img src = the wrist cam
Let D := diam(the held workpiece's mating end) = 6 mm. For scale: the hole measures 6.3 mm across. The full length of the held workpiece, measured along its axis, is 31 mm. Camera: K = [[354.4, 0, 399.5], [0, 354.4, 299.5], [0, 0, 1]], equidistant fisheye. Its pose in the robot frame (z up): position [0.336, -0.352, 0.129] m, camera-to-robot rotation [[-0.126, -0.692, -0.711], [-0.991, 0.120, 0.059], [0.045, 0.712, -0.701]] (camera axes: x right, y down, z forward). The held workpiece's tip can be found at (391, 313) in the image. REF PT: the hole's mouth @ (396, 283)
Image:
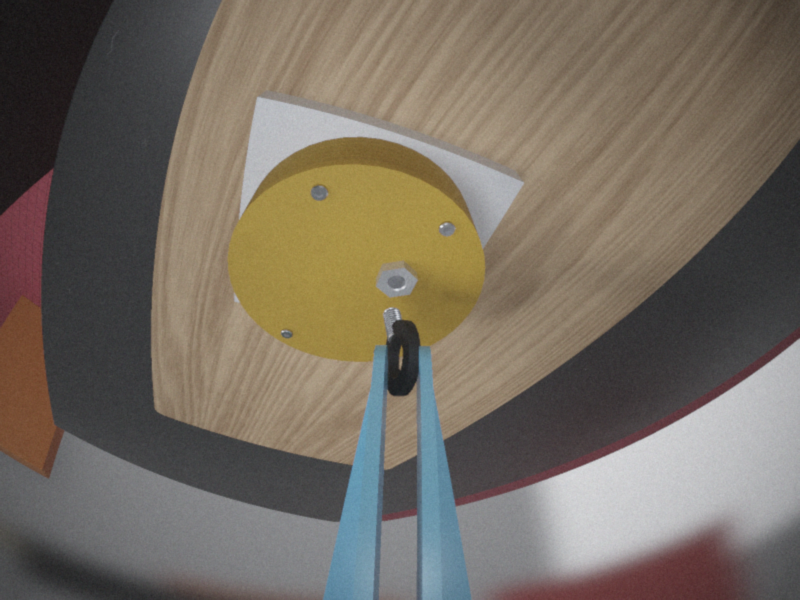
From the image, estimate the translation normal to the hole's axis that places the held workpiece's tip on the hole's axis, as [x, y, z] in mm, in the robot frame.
[5.4, -2.8, 0.0]

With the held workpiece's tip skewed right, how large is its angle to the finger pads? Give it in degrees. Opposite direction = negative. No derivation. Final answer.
-10

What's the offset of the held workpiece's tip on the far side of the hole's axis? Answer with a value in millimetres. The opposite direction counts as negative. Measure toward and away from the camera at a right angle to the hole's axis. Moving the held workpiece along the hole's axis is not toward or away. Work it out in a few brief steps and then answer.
Tip at (391, 313), hole at (396, 283)
Gap along the axis ≈ 8.8 mm
Pushed straight in, it lands at (391, 295)
Its miss has a component of 11.6 px farther from the camera
Scale that way ≈ 2.06 px/mm
Offset = 11.6 / 2.06 = 5.6 mm
Answer: 5.6

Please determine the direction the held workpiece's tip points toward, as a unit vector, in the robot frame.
[-0.03, 0.12, -0.99]

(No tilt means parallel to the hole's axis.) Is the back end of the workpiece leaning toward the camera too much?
Yes

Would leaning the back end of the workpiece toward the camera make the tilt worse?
Yes

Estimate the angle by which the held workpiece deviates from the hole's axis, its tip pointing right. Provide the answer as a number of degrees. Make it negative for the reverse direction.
-6

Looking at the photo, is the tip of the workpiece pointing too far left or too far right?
It's pointing too far left.

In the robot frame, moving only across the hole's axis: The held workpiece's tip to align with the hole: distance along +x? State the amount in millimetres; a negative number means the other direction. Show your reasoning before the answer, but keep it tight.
Move right ≈ 2.2 mm, along [-0.10, -0.99, 0.00]
Move farther from the camera ≈ -5.7 mm, along [-0.99, 0.10, 0.00]
x: 2.2 × -0.1 + -5.7 × -0.99 = 5.4 mm
Answer: 5.4

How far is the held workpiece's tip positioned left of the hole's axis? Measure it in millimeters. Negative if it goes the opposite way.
2.2

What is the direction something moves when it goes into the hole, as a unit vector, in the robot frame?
[0.00, 0.00, -1.00]
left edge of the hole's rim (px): (387, 283)
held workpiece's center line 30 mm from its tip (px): (406, 387)
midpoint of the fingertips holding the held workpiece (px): (402, 354)
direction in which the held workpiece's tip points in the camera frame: [-0.16, -0.67, 0.72]
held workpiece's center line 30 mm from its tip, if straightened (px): (395, 390)
